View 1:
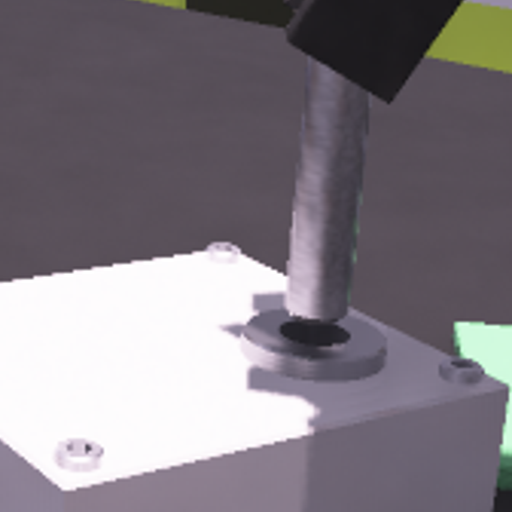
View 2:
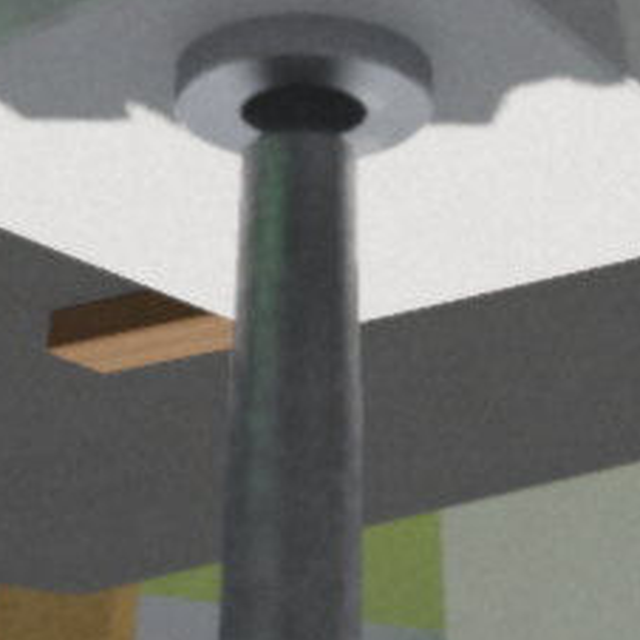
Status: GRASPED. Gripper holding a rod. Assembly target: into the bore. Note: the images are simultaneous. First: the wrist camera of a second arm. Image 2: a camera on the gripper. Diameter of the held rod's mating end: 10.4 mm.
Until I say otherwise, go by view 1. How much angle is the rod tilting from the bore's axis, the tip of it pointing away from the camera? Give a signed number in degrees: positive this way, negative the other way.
0.0

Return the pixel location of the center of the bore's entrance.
(314, 332)

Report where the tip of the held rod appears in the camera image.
(315, 317)

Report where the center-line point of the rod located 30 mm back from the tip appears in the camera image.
(333, 138)

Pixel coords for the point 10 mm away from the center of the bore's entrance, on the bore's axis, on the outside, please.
(320, 274)

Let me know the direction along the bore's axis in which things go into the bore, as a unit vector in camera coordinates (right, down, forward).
[-0.04, 0.95, 0.31]

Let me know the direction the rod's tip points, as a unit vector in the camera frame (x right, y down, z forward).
[-0.04, 0.95, 0.31]

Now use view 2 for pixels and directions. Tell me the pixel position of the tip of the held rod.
(299, 139)

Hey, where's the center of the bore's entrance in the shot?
(303, 112)

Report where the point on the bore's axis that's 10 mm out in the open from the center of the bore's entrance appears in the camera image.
(301, 223)

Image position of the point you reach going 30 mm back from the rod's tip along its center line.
(292, 525)

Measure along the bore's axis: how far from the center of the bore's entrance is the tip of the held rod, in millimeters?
2.5 mm

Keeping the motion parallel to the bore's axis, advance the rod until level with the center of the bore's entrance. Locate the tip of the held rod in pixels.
(299, 113)

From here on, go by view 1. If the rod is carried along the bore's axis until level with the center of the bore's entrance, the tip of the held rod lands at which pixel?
(314, 331)

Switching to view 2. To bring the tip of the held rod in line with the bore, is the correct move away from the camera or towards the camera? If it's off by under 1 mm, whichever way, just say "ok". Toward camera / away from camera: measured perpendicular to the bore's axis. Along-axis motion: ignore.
ok
